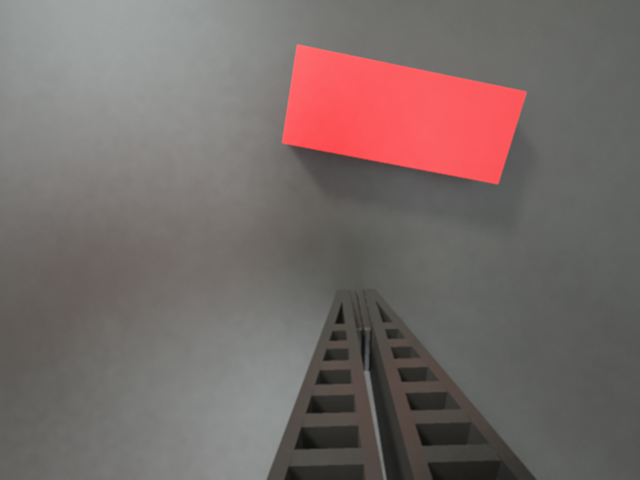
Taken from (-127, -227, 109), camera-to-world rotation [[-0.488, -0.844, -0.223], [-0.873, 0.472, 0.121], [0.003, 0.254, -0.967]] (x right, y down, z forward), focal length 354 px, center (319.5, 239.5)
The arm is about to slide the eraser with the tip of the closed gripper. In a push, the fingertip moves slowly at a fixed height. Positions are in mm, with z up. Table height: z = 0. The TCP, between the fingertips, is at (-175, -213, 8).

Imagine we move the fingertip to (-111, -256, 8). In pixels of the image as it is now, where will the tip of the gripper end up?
(386, 33)

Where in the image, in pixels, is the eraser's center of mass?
(397, 119)

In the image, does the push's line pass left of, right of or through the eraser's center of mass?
Left of it

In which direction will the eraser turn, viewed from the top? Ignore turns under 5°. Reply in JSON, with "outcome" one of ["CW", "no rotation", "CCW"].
{"outcome": "CW"}
